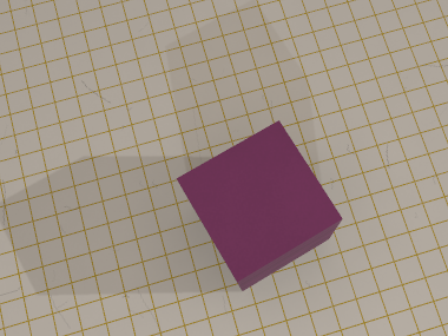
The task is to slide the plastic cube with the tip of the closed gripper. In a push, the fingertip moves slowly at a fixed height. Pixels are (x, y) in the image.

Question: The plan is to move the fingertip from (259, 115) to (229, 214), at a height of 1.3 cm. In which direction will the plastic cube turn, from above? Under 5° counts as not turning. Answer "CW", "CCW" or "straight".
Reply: CCW

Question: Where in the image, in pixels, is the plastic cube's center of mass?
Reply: (259, 211)
